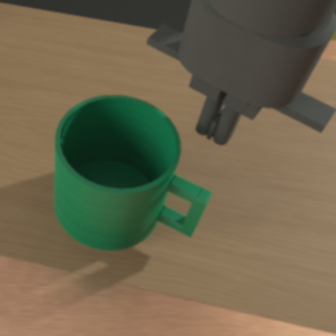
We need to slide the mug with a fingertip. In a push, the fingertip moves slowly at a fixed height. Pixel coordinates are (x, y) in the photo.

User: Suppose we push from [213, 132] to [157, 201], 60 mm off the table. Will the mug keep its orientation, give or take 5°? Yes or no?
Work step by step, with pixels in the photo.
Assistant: In the photo, it goes mostly down.
The center of mass is at [118, 183]. Projected to the push's height, it's at [122, 160].
The push's line passes right of the center of mass.
Pushing down, right of the center of mass, turns it clockwise.
Answer: No
